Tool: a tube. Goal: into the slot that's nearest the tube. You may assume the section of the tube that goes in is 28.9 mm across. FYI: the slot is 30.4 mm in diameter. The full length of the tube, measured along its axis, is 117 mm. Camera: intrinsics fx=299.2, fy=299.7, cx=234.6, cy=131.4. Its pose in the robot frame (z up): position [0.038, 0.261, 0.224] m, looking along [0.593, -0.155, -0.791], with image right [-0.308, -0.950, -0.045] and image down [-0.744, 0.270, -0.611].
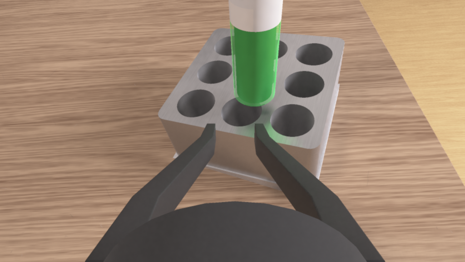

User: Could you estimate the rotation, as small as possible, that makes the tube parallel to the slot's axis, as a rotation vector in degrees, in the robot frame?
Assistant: [-5, 2, 0]

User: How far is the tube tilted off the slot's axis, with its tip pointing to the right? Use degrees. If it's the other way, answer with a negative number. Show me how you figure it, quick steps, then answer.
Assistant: Tip at [254, 92]
50 mm back along its center line: [255, 29]
If it were straight, that would be at [246, 30]
The difference has a component of 8.4 px to the right
At about 1.72 px/mm, that's 8.4 / 1.72 = 4.9 mm
Its rear end leans asin(4.9 / 50) = 6° that way, so its tip points to the left
Final answer: -6

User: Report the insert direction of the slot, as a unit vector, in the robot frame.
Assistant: [-0.06, -0.08, -1.00]

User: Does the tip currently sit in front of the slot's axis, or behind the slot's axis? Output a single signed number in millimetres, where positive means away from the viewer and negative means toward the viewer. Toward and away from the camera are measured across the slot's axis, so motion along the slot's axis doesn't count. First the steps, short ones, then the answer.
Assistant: Tip at [254, 92], slot at [241, 110]
Gap along the axis ≈ 12.2 mm
Pushed straight in, it lands at [255, 104]
Its miss has a component of 3.7 px away from the viewer
Scale that way ≈ 0.97 px/mm
Offset = 3.7 / 0.97 = 3.8 mm
Final answer: 3.8

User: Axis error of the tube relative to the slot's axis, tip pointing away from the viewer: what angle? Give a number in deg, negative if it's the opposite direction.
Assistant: 1
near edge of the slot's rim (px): [243, 126]
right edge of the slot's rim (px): [261, 107]
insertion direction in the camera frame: [0.14, 0.63, 0.76]
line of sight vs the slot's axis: 44°
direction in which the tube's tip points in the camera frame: [0.04, 0.63, 0.77]
